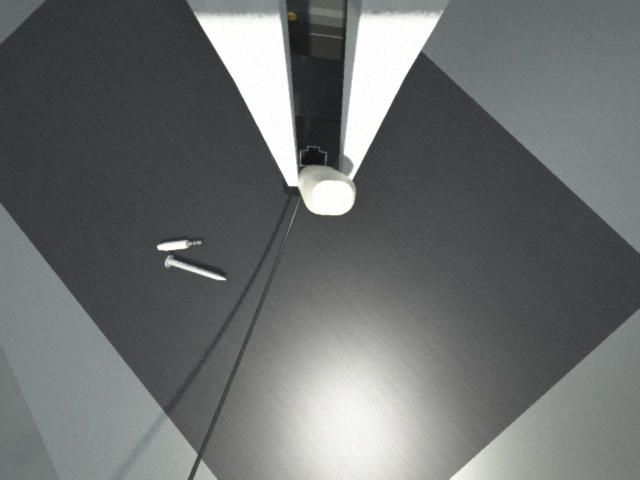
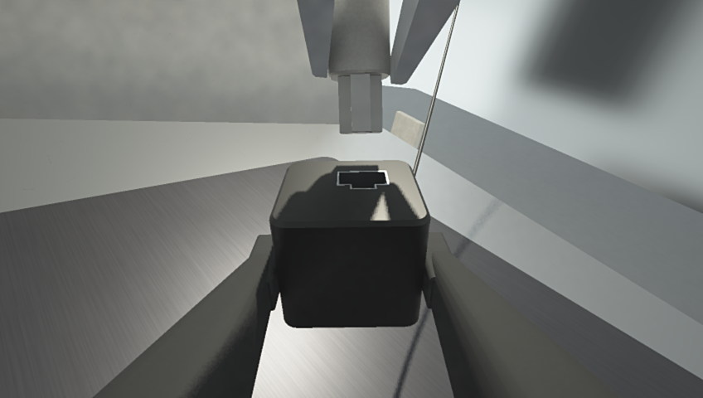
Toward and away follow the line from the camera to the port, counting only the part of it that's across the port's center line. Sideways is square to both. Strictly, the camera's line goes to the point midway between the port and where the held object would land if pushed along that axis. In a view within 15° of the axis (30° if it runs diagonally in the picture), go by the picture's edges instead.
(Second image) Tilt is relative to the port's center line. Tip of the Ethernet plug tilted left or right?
Right
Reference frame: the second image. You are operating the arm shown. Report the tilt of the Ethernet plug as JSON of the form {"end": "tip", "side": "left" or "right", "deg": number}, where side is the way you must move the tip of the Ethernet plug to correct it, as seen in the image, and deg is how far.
{"end": "tip", "side": "left", "deg": 2}
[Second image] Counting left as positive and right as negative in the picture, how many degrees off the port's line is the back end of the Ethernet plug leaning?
2°
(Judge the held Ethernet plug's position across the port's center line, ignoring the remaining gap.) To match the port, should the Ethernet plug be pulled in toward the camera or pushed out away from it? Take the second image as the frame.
Pulled in
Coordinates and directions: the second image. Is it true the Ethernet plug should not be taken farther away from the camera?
Yes
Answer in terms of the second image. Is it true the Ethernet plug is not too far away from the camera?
No
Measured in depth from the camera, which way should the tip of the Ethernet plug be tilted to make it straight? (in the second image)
Away from the camera
